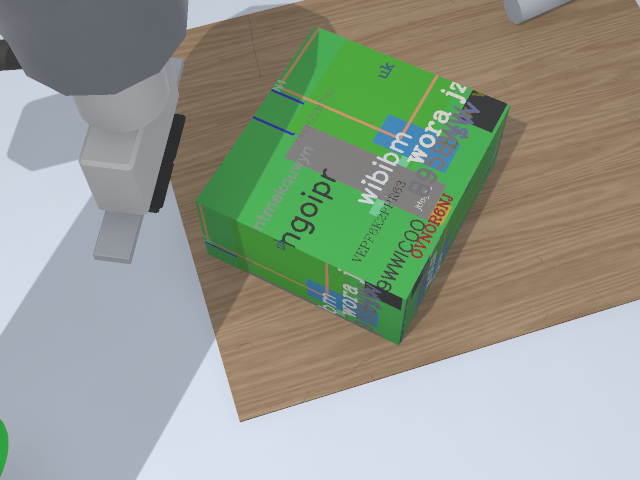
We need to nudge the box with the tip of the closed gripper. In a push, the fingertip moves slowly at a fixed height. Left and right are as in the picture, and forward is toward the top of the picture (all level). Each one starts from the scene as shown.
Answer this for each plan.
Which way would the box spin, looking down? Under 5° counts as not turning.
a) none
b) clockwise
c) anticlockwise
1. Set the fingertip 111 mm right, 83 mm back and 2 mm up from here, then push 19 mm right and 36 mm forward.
c
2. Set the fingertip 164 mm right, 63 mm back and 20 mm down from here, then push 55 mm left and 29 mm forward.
b
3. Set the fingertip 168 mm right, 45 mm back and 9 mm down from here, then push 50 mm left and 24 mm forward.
b
